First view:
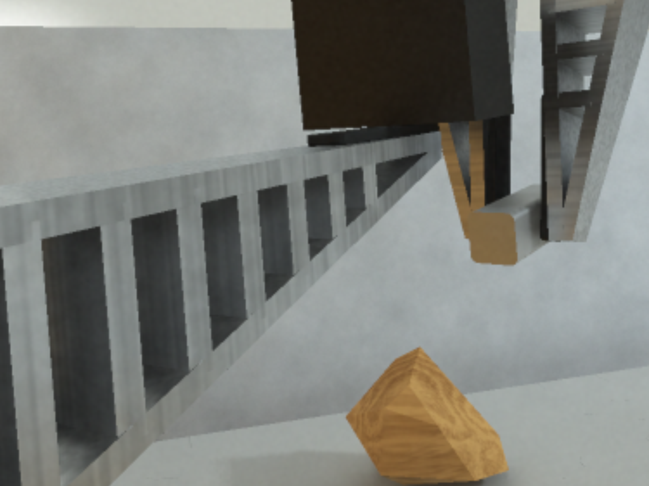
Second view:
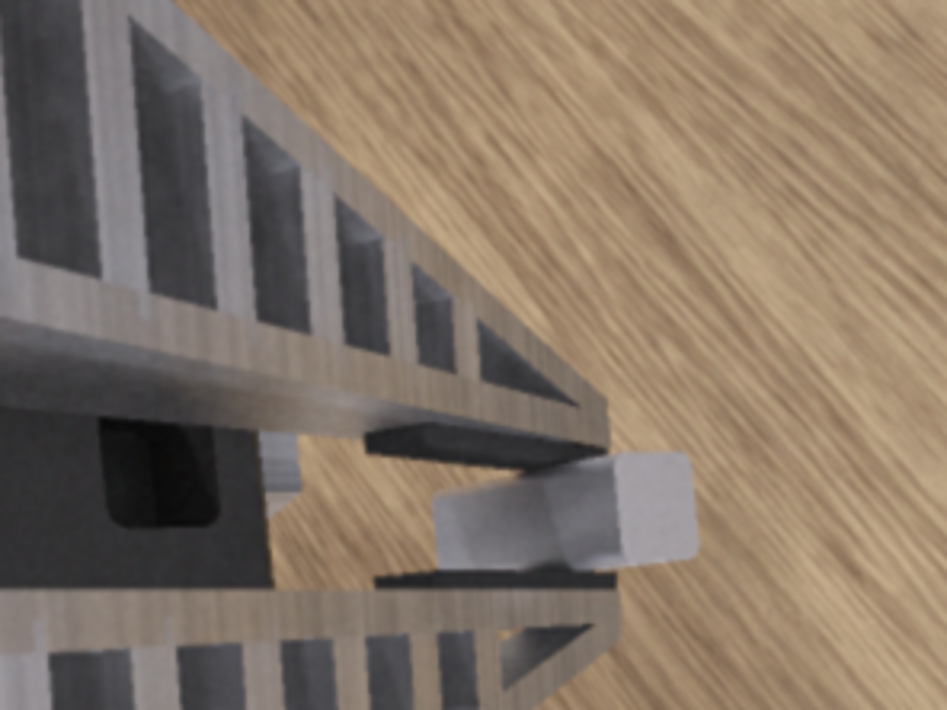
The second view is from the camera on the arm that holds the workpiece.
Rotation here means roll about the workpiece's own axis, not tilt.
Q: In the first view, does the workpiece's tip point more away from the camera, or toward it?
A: Toward

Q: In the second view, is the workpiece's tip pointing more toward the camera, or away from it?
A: Away
